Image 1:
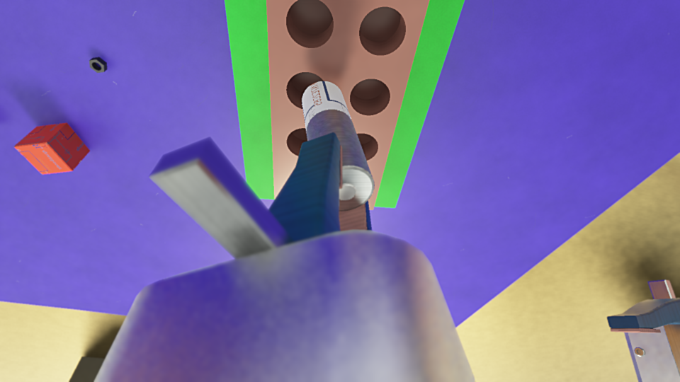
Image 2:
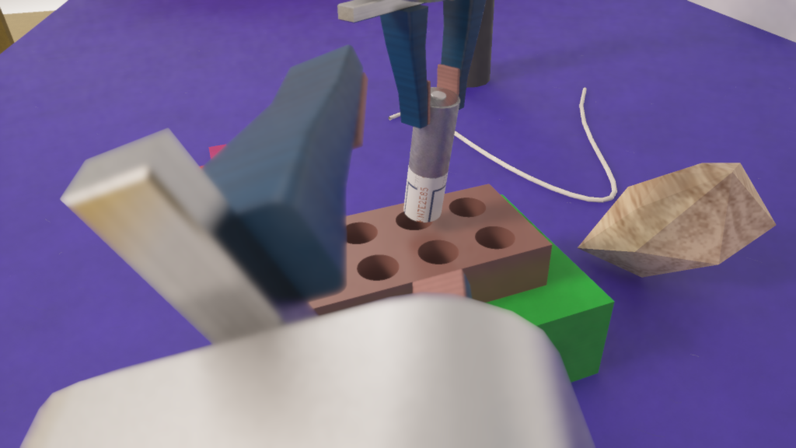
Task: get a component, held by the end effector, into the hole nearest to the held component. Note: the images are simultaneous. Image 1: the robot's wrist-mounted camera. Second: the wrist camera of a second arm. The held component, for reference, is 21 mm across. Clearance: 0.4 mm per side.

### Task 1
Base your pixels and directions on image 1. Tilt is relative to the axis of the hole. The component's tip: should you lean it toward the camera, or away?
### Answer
toward
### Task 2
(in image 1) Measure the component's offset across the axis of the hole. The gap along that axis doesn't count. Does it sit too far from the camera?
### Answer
No.
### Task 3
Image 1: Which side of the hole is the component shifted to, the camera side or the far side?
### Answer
The camera side, 2 mm.
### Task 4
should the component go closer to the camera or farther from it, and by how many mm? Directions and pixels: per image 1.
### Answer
farther from the camera, 2 mm
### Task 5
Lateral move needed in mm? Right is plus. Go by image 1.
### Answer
-9 mm
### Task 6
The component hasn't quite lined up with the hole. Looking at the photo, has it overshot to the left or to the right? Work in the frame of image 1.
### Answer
It has overshot to the right.
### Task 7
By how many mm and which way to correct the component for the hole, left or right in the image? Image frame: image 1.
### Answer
9 mm left
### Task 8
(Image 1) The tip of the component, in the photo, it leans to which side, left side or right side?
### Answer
left
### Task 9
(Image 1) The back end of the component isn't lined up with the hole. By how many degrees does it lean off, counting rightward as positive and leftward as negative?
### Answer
+8°
